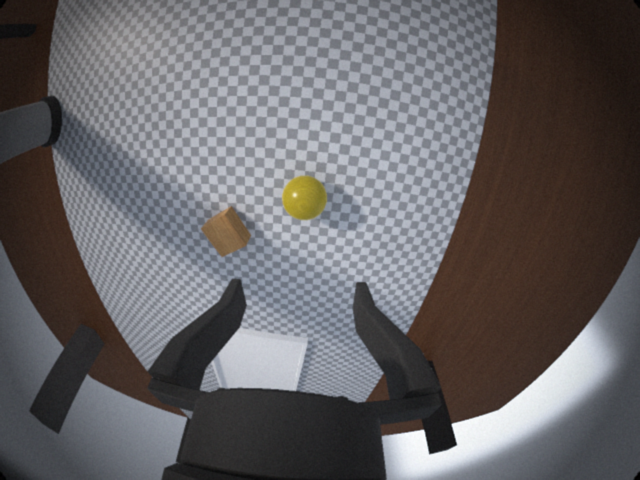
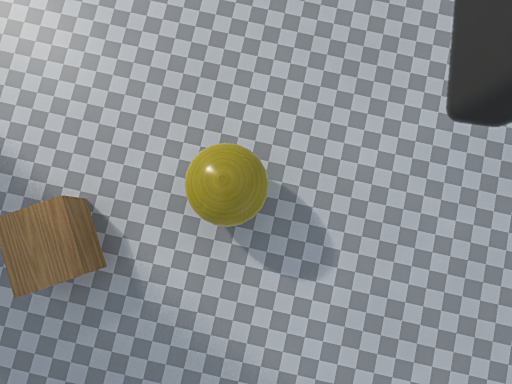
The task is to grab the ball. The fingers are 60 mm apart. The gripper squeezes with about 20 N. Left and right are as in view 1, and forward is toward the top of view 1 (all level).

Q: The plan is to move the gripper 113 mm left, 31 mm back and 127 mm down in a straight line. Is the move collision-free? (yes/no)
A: yes
